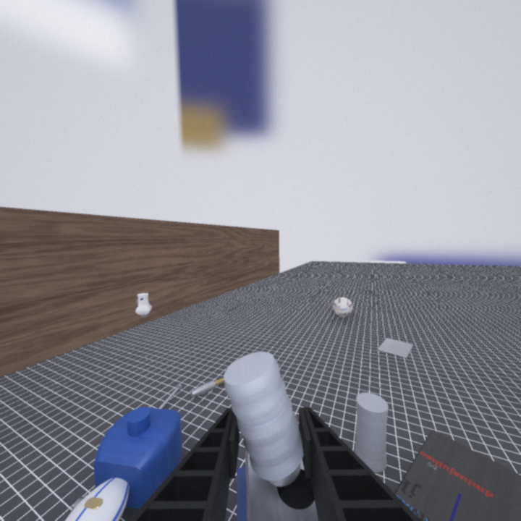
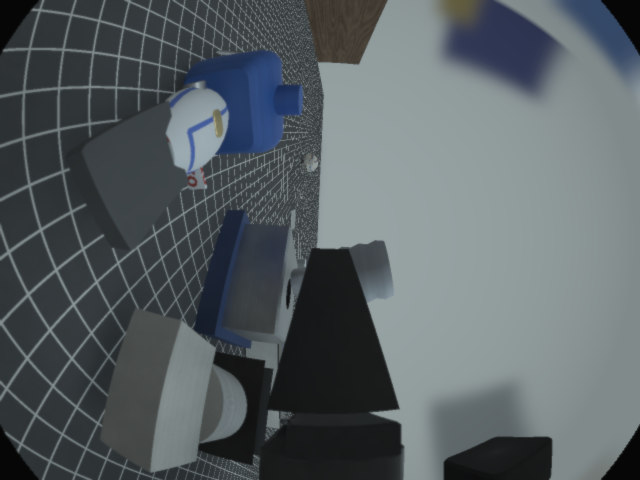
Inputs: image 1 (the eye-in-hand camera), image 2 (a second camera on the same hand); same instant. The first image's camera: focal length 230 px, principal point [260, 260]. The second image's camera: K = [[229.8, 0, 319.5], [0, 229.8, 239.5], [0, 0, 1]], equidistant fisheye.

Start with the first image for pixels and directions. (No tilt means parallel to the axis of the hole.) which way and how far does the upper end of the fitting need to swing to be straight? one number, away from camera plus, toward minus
-2.6°
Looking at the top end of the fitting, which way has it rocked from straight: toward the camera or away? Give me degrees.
Away from the camera, 2.6°
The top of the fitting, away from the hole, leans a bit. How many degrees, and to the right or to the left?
18.4° to the left
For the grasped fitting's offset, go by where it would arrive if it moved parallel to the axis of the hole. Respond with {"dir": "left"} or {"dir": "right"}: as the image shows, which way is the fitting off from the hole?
{"dir": "left"}
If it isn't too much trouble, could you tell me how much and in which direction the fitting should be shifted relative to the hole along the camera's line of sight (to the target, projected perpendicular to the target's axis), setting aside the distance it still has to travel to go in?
3 mm toward the camera
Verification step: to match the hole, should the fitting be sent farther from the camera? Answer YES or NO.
NO
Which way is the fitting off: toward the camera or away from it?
Away from the camera, 3 mm.
